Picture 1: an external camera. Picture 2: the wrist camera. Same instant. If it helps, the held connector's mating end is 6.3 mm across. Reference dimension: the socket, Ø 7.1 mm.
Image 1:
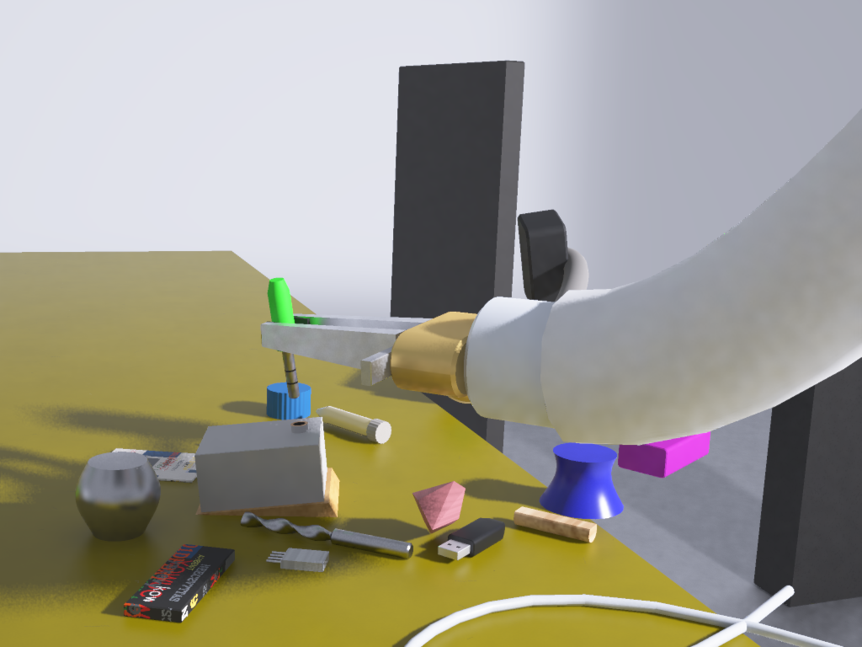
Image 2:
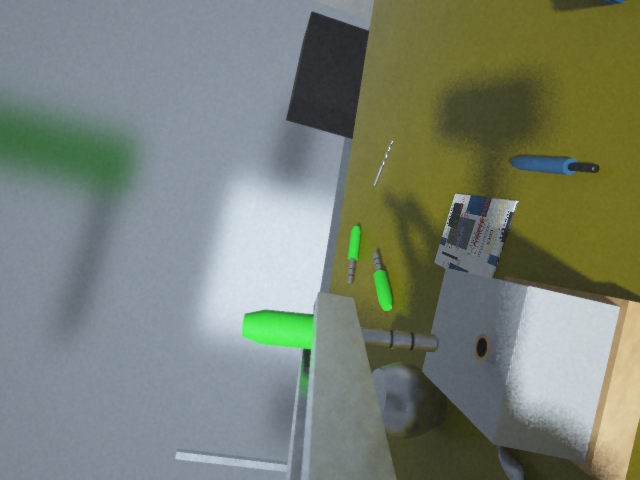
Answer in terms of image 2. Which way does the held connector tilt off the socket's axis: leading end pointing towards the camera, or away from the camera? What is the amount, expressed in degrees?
3° towards

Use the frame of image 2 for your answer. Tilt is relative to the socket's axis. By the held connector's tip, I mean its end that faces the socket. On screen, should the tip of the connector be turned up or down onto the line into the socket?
down

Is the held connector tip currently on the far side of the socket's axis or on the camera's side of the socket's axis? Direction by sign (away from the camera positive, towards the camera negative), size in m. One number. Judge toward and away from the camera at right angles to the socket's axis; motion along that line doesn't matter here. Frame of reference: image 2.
+0.0014

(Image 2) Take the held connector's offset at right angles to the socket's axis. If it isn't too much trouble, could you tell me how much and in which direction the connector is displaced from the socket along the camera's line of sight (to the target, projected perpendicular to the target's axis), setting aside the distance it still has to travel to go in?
1.4 mm away from the camera
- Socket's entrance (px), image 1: [299, 423]
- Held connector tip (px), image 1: [294, 397]
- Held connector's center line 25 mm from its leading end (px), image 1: [288, 356]
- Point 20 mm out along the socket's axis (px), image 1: [295, 390]
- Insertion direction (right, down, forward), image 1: [0.07, 0.98, 0.20]
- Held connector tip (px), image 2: [436, 343]
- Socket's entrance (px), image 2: [481, 347]
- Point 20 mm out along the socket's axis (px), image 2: [429, 336]
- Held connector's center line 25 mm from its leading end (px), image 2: [368, 336]
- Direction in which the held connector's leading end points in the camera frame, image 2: [0.99, 0.10, 0.03]
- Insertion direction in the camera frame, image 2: [0.97, 0.22, 0.07]
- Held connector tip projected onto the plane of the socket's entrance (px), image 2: [479, 352]
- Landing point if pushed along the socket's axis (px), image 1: [297, 425]
